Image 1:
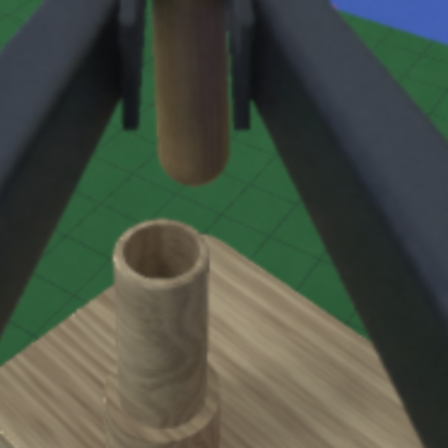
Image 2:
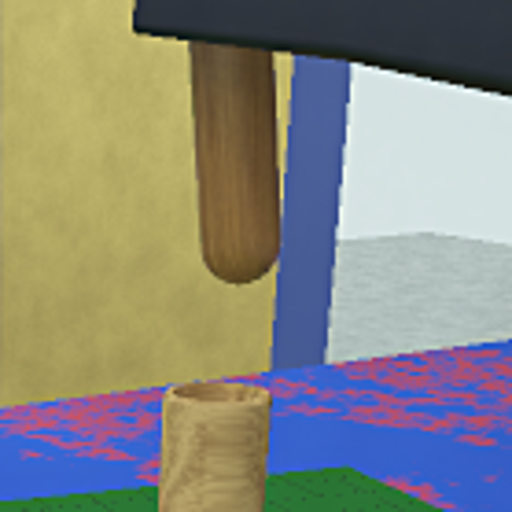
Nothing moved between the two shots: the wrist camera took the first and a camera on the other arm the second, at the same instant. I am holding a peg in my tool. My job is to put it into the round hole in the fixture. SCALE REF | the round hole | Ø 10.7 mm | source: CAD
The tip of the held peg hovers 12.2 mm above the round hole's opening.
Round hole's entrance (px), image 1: x=161, y=250
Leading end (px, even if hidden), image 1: x=195, y=179
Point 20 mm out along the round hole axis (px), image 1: x=160, y=132
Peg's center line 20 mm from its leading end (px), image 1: x=190, y=44
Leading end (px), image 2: x=242, y=283
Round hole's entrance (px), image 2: x=217, y=392
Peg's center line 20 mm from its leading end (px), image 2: x=233, y=103
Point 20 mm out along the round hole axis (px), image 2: x=228, y=218
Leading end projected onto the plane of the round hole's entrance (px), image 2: x=235, y=386
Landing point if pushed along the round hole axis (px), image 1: x=194, y=250
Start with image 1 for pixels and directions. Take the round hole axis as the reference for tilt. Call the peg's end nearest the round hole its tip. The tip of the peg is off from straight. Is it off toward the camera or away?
toward
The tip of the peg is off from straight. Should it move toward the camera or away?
away
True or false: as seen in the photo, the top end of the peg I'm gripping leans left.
True
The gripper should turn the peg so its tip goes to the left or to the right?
So the tip goes to the left.
